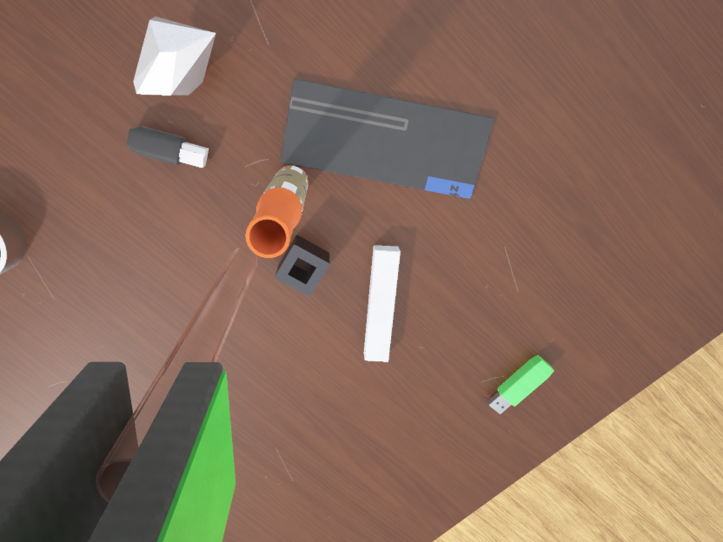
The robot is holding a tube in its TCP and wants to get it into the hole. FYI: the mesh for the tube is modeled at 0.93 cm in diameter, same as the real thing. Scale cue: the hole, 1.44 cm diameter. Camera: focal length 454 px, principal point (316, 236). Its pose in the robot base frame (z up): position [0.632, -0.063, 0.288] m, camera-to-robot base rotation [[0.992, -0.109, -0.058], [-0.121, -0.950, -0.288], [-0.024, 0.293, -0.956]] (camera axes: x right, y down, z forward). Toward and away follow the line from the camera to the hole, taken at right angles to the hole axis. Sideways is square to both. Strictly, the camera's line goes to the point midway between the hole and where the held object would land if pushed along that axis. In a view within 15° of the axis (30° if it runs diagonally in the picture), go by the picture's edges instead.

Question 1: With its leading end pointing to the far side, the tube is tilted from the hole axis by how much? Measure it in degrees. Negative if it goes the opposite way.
0.0
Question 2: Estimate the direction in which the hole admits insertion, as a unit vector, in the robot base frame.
[0.00, 0.00, -1.00]
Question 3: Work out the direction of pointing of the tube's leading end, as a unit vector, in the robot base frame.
[0.00, 0.00, -1.00]
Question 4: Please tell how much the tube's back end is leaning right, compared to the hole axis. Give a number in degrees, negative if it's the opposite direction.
0.0
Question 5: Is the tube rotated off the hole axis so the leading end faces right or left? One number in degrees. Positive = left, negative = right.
0.0
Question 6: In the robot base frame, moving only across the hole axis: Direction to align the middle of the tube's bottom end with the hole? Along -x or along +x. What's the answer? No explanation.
+x
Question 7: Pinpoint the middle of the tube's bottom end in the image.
(243, 260)
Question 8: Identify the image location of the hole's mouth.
(267, 237)
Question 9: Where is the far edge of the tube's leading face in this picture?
(238, 272)
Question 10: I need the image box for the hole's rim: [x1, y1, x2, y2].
[249, 219, 286, 254]
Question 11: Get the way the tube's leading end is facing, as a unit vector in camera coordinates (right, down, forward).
[0.02, -0.29, 0.96]
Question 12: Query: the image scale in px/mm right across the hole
2.6
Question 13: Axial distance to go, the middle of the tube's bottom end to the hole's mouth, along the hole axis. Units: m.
0.0267 m
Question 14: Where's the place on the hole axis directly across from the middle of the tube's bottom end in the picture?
(257, 261)
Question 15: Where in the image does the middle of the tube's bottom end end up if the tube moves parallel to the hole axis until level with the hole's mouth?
(255, 236)
